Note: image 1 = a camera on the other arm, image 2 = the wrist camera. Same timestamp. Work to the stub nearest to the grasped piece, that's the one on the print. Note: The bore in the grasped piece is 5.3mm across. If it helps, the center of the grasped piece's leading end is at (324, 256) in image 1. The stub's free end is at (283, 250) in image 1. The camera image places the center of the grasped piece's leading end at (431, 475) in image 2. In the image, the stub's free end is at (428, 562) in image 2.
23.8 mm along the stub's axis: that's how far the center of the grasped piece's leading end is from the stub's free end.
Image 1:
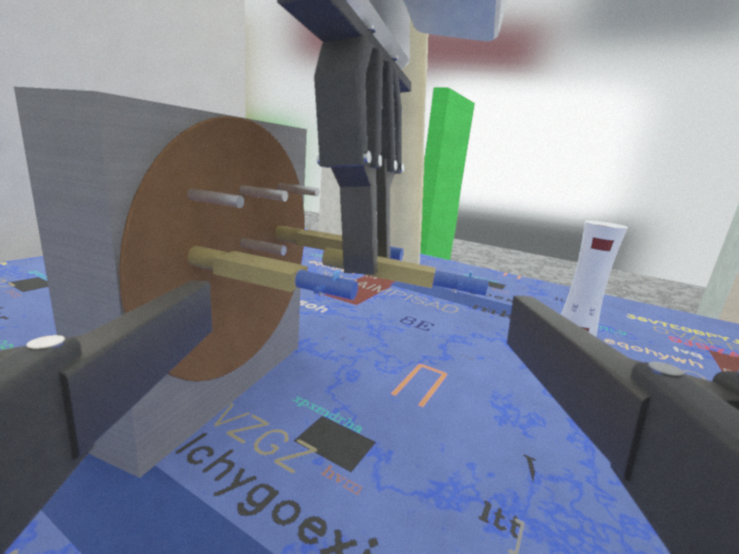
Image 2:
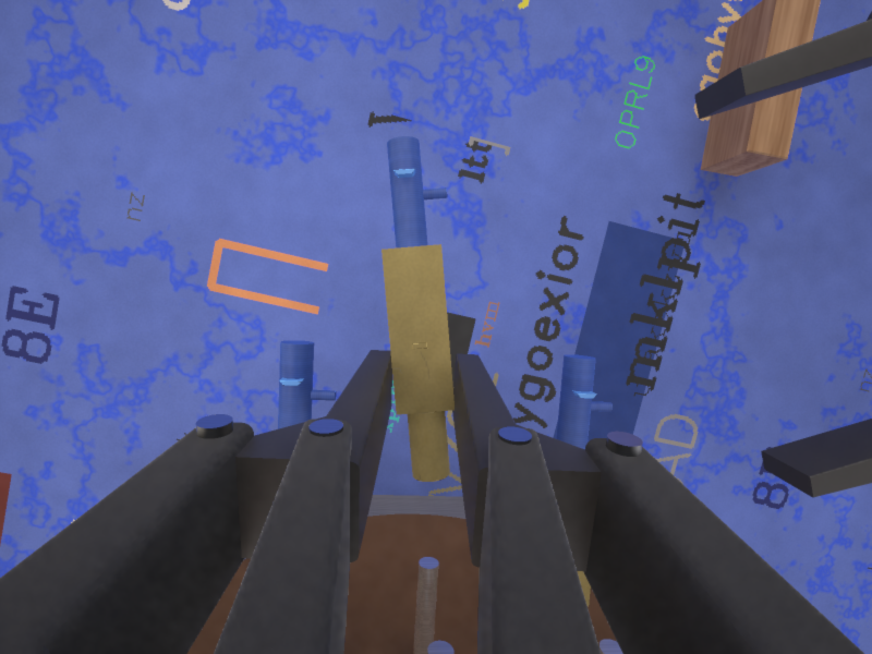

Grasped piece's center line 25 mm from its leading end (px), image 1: (372, 265)
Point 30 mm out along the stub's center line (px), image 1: (334, 260)
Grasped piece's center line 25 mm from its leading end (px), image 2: (423, 376)
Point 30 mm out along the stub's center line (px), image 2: (436, 449)
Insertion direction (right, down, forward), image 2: [-0.06, 0.99, 0.10]
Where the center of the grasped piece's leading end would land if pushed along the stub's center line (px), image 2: (425, 564)
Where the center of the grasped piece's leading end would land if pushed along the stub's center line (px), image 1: (284, 248)
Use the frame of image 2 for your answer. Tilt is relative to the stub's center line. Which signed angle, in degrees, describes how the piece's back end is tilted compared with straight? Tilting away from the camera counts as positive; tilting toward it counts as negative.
+2°
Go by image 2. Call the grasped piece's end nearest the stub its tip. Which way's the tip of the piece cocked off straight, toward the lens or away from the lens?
Toward
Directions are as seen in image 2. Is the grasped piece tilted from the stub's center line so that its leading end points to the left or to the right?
Right
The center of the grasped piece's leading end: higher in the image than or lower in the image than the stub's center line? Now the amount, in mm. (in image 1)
1.2 mm higher
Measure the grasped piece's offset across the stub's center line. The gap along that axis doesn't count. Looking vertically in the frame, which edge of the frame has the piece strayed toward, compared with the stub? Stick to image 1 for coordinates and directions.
The top edge
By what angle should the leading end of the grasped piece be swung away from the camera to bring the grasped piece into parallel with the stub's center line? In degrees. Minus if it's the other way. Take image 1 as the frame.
9
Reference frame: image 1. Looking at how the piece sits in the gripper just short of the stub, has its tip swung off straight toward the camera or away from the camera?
Its tip has swung 9° toward the camera.
